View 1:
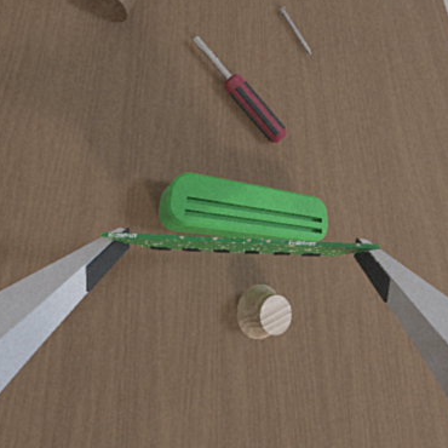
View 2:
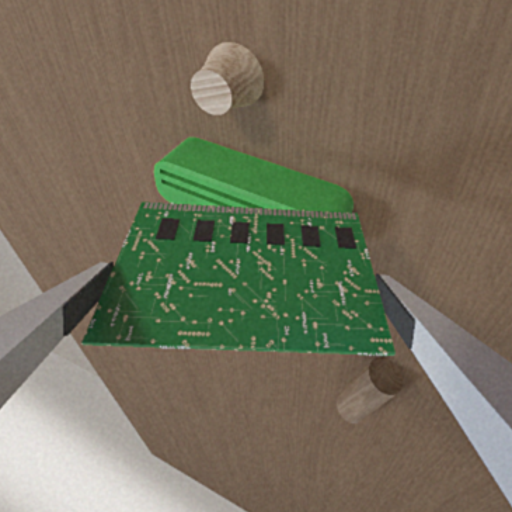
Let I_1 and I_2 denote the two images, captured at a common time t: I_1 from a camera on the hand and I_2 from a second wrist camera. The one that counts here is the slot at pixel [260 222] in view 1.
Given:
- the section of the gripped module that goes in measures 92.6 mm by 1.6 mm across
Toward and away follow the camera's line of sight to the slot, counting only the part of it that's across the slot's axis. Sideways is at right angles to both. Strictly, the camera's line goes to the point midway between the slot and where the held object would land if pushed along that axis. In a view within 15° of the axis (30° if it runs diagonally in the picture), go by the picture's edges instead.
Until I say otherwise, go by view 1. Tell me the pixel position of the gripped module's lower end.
(244,251)

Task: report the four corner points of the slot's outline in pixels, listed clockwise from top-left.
(186,209), (321,228), (321,233), (185,215)

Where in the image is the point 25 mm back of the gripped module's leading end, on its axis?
(244,247)

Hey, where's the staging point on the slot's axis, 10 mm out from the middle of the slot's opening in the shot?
(267,220)

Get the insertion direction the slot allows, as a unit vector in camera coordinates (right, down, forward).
[-0.46, 0.31, 0.83]

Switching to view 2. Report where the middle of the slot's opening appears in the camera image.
(235,199)

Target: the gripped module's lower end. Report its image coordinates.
(250,208)

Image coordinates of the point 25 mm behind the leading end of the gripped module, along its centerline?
(248,254)

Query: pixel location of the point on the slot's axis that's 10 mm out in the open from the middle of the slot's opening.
(225,211)

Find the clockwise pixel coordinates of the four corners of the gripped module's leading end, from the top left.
(147,201), (352,212), (351,215), (147,204)

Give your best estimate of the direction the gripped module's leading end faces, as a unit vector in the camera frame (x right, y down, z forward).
[0.00, -0.62, 0.78]

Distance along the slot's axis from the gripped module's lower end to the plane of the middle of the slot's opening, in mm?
20.4 mm

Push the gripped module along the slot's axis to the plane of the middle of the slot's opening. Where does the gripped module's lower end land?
(270,181)

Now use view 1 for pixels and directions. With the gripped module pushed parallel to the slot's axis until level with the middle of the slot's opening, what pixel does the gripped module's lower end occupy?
(229,253)

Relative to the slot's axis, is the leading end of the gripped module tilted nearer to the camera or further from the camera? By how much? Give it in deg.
23° further

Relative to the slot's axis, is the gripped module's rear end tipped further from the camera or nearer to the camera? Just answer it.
Nearer

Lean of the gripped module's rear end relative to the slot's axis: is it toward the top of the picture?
Yes

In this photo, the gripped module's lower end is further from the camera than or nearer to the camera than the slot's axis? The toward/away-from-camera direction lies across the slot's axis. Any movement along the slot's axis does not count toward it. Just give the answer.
Nearer

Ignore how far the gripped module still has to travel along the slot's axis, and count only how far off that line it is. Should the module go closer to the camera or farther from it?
Farther

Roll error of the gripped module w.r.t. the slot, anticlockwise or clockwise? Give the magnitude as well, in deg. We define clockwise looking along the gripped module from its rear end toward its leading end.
1° anticlockwise

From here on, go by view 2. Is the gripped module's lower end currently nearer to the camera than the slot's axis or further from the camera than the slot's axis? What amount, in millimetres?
25.5 mm nearer
